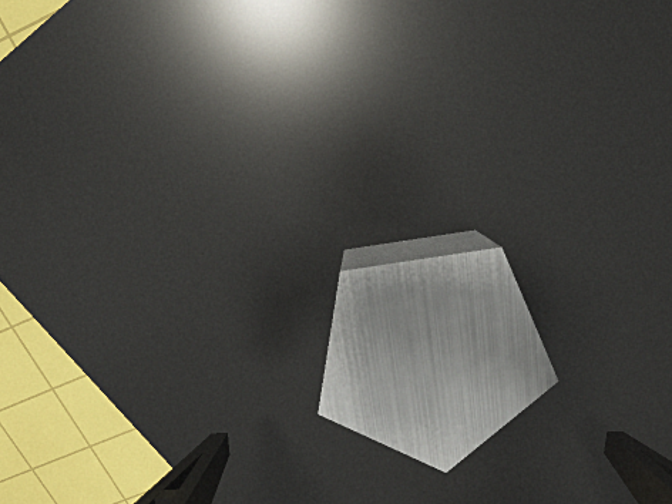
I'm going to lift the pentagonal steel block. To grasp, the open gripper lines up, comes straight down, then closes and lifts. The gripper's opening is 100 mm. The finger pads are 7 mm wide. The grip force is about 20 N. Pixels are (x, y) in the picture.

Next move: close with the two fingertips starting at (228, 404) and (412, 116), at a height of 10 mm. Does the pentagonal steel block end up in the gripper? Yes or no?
No
